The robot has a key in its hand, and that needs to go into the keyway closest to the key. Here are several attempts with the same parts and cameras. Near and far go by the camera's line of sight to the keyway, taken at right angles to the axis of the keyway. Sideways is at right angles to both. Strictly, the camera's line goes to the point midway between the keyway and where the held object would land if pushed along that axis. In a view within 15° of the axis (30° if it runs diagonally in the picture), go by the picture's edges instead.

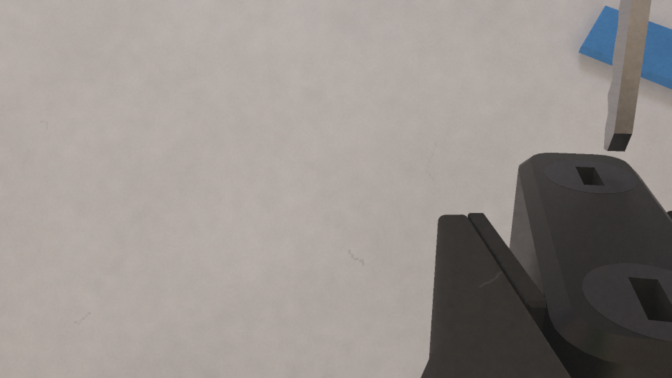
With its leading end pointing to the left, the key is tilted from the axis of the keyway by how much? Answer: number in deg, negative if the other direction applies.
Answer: -3

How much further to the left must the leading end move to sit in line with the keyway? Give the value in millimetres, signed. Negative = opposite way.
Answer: 2.7

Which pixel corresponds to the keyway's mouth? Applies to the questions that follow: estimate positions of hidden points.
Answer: (589, 176)

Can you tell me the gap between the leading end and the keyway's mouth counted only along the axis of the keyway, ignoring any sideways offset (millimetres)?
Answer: 3.1

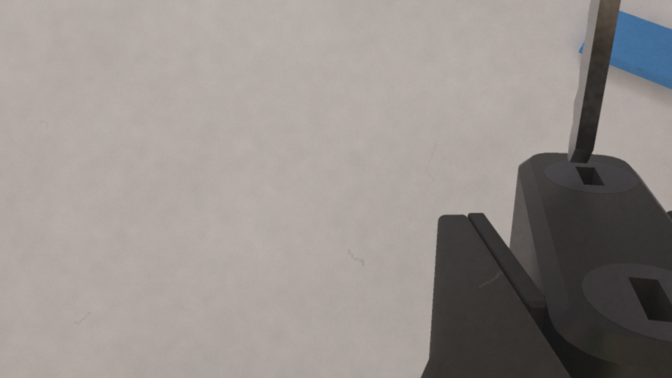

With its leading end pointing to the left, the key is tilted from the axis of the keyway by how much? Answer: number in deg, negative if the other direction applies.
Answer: 0

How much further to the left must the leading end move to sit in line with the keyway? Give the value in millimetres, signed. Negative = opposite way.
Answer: -2.0

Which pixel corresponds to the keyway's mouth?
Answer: (589, 176)

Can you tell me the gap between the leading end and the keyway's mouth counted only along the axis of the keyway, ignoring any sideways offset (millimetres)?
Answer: 2.5
